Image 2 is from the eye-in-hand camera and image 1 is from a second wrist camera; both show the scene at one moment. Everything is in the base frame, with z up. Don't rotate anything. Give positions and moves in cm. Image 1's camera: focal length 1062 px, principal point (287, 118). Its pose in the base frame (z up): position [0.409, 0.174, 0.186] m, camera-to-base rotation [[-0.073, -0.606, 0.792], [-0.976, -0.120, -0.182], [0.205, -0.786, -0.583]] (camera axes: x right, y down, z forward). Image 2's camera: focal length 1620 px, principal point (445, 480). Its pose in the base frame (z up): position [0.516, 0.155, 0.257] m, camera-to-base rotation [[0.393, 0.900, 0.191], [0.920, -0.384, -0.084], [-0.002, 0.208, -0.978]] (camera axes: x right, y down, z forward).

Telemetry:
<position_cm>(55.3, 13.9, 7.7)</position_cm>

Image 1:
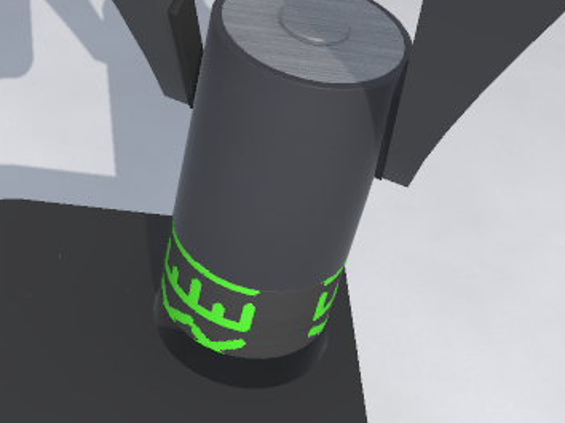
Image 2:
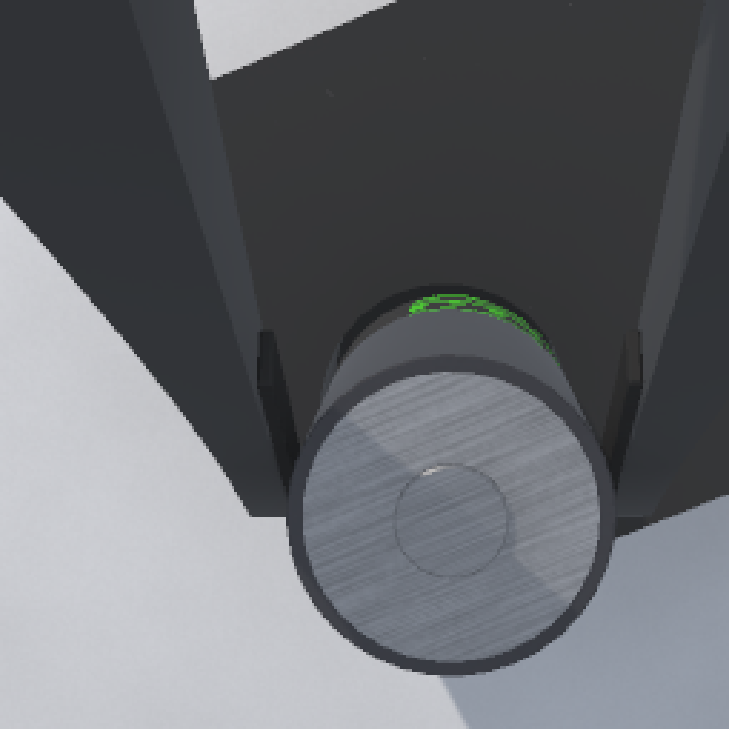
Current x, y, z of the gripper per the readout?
(55.3, 13.9, 7.7)
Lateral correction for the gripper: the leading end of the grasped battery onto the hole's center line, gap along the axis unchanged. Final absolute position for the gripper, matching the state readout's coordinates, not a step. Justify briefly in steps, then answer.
Now at (55.3, 13.9, 7.7)
Move by (0.0, -0.1, 0.0)
x: 55.3 + 0.0 = 55.3
y: 13.9 - 0.1 = 13.8
z: 7.7 + 0.0 = 7.7
So: (55.3, 13.8, 7.7)
